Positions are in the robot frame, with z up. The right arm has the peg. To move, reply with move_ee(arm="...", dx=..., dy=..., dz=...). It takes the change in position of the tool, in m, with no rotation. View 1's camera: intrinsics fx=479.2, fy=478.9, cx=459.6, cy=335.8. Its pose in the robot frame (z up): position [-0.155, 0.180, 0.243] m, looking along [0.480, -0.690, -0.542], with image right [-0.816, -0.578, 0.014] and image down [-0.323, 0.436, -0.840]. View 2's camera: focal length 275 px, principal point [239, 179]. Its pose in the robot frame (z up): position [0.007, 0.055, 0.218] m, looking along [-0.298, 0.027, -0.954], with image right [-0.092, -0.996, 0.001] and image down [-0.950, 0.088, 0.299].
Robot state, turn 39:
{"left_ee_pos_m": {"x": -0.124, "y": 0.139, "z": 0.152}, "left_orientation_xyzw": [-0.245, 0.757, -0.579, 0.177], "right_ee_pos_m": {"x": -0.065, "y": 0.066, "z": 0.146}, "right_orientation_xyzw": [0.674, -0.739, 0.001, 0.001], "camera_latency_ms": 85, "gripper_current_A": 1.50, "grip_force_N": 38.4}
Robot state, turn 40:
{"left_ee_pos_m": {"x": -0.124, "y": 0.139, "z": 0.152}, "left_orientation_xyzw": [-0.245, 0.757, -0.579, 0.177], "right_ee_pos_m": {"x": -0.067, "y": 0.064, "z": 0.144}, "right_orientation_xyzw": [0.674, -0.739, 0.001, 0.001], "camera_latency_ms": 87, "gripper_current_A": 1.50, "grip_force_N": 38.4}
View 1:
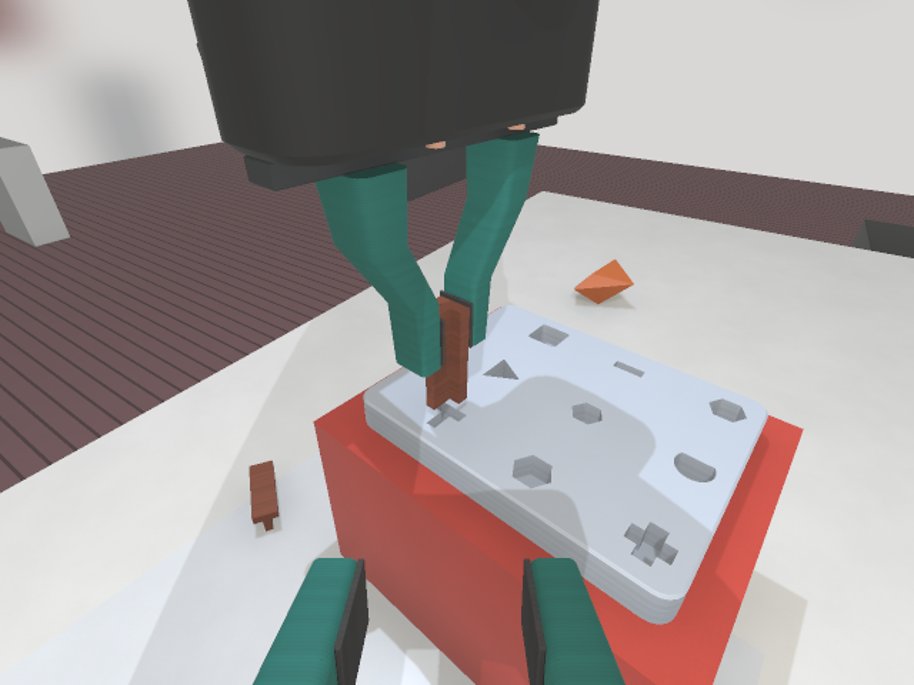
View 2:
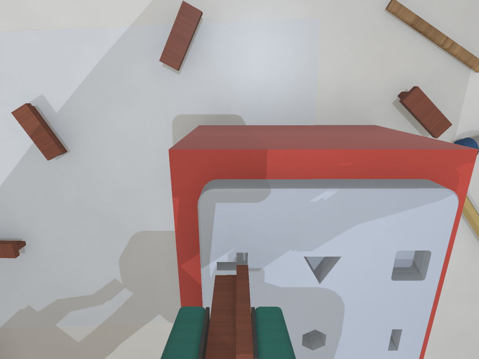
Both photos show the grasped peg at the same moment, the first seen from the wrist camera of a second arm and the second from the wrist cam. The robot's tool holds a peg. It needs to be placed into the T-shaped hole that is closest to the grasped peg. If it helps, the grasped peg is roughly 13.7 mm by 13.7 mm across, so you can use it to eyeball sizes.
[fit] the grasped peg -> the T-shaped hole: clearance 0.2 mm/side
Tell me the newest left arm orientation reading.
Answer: [-0.245, 0.757, -0.579, 0.177]
